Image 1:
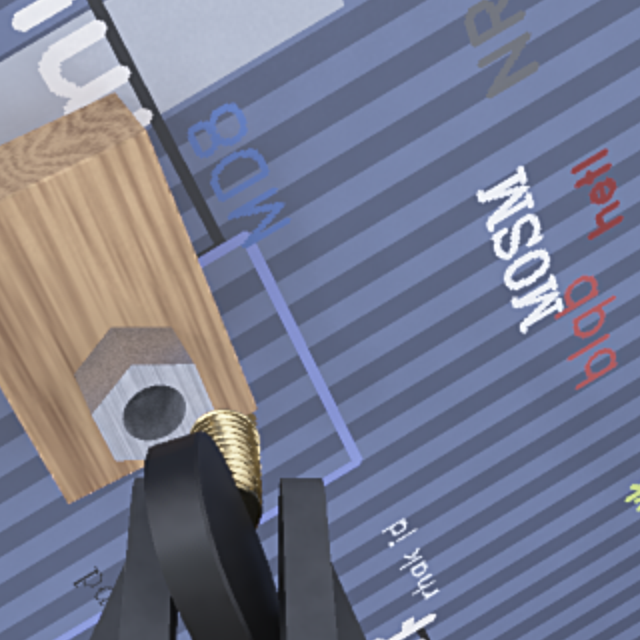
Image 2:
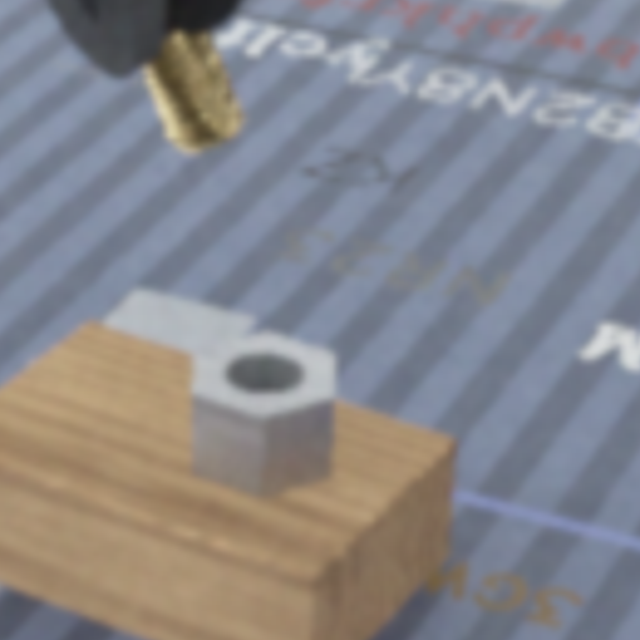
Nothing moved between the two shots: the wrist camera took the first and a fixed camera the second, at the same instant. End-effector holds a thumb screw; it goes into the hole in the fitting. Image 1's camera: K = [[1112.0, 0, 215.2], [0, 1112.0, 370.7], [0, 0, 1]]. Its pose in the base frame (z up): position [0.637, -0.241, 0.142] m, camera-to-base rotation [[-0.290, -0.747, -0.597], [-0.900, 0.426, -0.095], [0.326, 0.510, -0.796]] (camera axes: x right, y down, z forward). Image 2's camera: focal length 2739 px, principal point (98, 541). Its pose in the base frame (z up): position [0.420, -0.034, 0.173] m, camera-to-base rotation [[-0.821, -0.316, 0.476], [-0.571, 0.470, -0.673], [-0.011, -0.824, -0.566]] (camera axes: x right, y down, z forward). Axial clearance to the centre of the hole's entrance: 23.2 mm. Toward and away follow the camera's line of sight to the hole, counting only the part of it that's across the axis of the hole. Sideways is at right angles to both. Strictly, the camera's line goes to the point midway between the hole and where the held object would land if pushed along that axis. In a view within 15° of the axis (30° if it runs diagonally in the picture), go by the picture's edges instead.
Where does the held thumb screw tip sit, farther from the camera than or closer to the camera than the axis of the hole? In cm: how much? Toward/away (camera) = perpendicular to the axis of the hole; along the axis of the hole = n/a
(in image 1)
1.01 cm closer
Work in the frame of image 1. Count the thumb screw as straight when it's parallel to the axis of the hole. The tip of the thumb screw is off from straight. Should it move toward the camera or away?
toward
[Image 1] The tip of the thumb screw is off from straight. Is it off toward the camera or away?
away
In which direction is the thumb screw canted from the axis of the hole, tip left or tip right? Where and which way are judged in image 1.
Right
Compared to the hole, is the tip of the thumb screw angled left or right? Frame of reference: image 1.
Right.
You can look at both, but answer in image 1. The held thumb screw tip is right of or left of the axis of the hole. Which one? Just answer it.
Right
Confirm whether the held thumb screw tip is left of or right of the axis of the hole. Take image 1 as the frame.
Right
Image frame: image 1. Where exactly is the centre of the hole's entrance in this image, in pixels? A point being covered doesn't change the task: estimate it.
(154, 413)
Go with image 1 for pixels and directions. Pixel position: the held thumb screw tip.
(223, 438)
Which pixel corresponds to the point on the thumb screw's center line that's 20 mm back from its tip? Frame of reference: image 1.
(222, 549)
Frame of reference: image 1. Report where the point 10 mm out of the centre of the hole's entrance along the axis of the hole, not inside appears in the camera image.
(177, 456)
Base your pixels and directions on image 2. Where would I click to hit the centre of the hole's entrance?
(264, 373)
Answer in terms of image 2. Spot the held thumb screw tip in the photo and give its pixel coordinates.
(208, 129)
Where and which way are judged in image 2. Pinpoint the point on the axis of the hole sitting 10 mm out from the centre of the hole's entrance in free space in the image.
(266, 289)
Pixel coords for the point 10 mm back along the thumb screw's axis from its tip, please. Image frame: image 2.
(177, 51)
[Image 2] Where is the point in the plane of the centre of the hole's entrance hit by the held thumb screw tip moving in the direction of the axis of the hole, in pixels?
(205, 325)
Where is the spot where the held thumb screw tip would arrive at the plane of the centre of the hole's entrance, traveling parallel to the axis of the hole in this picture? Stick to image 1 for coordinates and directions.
(162, 335)
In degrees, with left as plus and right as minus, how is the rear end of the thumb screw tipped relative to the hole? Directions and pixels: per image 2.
+18.4°
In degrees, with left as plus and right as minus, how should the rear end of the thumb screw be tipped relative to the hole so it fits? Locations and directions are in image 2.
-18.4°
